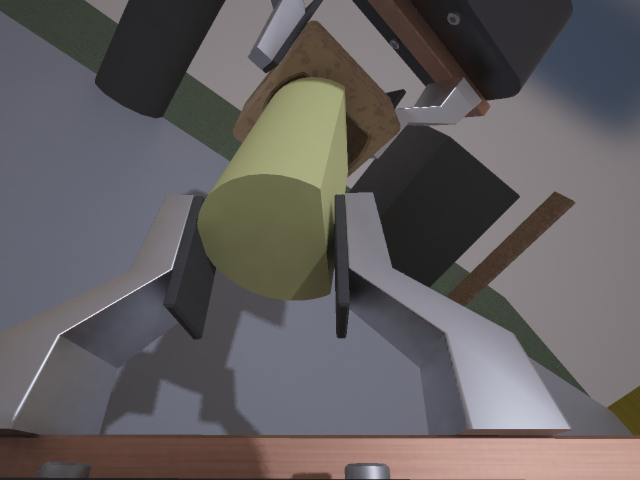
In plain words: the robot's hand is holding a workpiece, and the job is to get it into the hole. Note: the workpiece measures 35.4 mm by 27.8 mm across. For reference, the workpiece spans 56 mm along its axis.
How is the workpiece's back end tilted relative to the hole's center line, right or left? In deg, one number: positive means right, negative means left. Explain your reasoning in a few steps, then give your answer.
Tip at [316, 133]
50 mm back along its center line: [285, 228]
If it were straight, that would be at [312, 230]
The difference has a component of 27.2 px left
At about 4.43 px/mm, that's 27.2 / 4.43 = 6.1 mm
Its back end leans asin(6.1 / 50) = 7° that way, so its tip points right
Answer: -7
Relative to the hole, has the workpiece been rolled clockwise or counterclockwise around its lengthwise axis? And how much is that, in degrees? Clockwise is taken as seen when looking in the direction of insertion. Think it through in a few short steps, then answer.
Across its tip, its midline runs from [275, 134] to [358, 132]
Matched to the hole, that would run from [289, 159] to [345, 103]
So it's rolled about 42° clockwise
Answer: clockwise, 42 degrees
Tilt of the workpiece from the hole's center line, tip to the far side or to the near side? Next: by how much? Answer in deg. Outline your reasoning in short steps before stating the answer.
Tip at [316, 133]
50 mm back along its center line: [285, 228]
If it were straight, that would be at [312, 230]
The difference has a component of 0.0 px to the near side
At about 3.4 px/mm, that's 0.0 / 3.4 = 0.0 mm
Its back end leans asin(0.0 / 50) = 0° that way
Answer: 0 degrees
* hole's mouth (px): [316, 130]
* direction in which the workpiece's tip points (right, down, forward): [0.13, -0.65, 0.75]
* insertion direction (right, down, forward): [0.01, -0.66, 0.75]
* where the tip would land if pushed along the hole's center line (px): [316, 130]
